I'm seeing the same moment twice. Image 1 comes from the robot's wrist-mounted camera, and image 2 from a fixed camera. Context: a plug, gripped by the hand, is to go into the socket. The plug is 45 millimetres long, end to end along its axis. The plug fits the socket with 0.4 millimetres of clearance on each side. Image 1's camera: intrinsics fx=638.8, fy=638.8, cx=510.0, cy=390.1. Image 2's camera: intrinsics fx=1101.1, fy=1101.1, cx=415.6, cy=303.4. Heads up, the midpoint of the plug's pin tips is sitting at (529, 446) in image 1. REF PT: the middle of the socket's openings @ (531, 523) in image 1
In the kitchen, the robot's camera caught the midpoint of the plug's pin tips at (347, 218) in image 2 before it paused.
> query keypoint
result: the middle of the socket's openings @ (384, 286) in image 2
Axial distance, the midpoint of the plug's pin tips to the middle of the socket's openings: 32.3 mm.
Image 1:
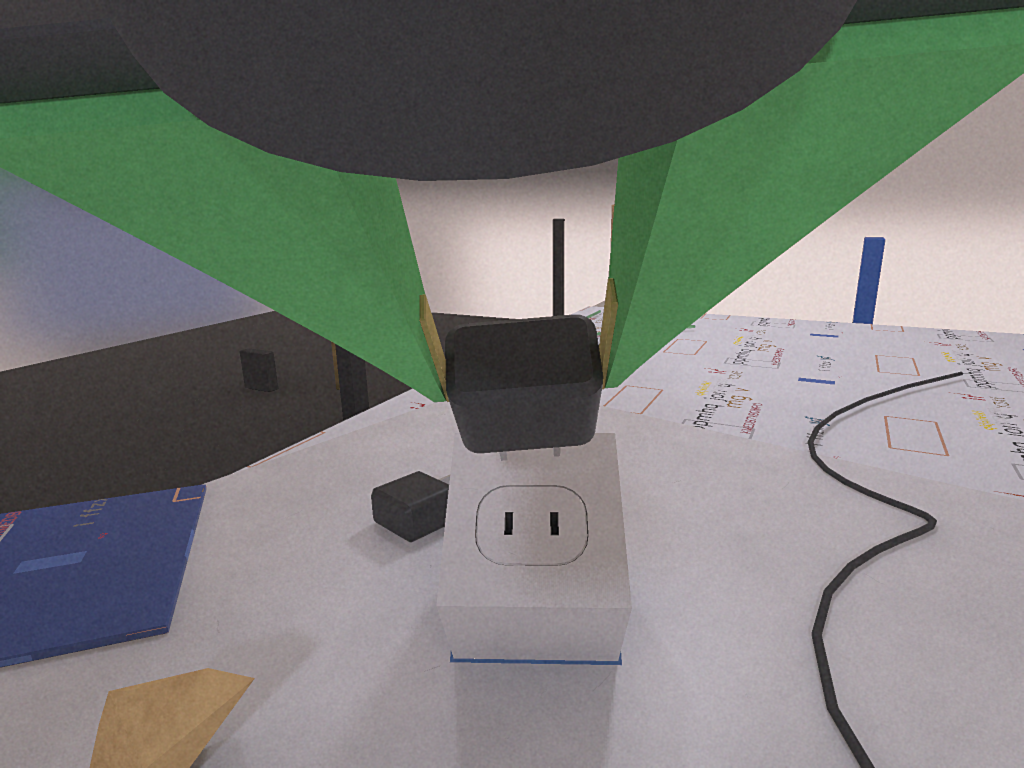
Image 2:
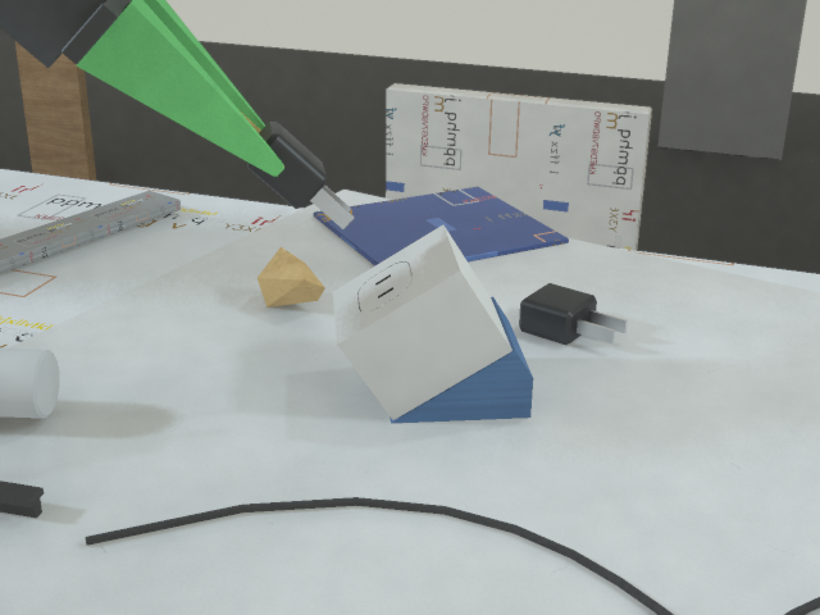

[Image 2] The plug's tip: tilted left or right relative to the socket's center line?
right
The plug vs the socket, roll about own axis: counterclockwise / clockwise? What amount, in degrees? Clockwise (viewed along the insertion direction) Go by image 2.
5 degrees counterclockwise
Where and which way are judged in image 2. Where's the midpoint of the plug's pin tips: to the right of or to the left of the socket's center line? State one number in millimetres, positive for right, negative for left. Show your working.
Tip at (347, 218), socket at (384, 286)
Gap along the axis ≈ 32.3 mm
Pushed straight in, it lands at (391, 282)
Its miss has a component of 7.6 px right
Scale that way ≈ 2.5 px/mm
Offset = 7.6 / 2.5 = 3.0 mm
So: 3.0
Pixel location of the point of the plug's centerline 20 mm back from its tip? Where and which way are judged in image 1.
(526, 412)
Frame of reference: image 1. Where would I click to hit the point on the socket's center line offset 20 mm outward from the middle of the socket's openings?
(530, 484)
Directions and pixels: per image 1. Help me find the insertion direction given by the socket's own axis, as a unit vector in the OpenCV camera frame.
[0.04, 0.65, 0.76]
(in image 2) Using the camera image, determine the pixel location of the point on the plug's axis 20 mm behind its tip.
(309, 185)
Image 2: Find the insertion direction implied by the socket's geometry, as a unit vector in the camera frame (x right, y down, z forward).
[0.52, 0.75, 0.41]
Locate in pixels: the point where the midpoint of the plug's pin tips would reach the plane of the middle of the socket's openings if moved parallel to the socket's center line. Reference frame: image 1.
(531, 513)
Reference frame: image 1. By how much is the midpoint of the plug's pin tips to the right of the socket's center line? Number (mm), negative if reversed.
0.2
